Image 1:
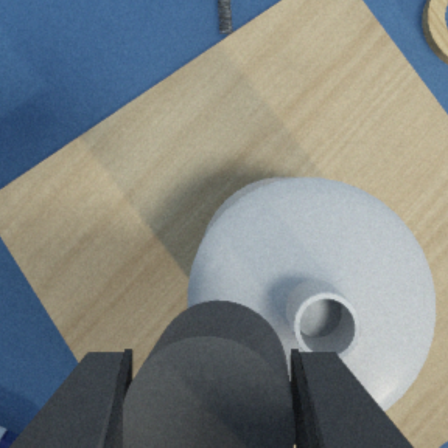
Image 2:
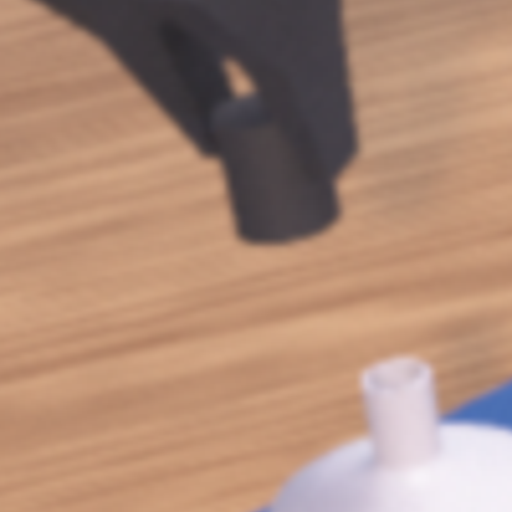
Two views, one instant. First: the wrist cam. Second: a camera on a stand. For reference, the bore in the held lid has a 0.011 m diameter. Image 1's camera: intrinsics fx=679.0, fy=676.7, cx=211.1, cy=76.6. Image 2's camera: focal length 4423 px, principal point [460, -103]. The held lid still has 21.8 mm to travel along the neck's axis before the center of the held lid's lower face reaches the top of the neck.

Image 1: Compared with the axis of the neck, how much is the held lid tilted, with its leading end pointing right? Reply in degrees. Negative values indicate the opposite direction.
3

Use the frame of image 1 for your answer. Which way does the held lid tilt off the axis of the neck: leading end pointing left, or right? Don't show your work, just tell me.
Right

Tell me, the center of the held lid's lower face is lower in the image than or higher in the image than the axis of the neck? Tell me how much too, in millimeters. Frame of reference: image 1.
Lower, 0.2 mm
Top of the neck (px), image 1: [327, 327]
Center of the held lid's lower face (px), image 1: [219, 369]
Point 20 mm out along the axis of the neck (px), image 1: [351, 364]
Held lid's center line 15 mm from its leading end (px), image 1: [210, 413]
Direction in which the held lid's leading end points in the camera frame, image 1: [0.07, 0.14, 0.99]
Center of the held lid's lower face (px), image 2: [289, 224]
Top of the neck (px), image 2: [395, 375]
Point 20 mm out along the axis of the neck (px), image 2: [375, 251]
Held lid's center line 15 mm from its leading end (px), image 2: [269, 130]
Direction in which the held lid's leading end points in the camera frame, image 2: [0.18, 0.94, 0.30]
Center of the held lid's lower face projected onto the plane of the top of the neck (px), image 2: [312, 358]
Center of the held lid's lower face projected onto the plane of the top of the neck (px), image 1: [221, 328]

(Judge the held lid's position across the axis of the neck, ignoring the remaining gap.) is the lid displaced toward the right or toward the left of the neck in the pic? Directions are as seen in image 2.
toward the left

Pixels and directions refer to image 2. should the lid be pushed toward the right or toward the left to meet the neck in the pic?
toward the right
